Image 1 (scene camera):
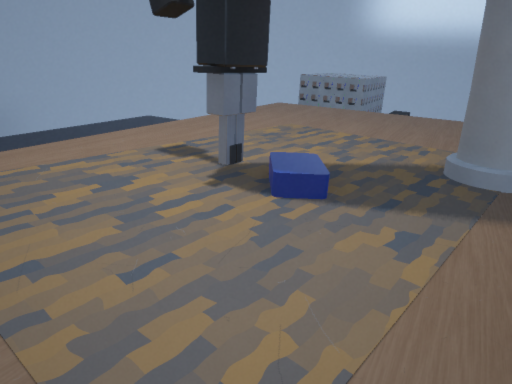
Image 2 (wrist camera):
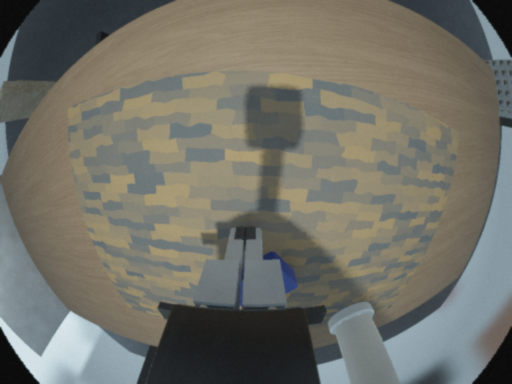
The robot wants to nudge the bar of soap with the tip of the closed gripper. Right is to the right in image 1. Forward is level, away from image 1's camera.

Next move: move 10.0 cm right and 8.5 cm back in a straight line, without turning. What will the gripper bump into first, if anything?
The bar of soap
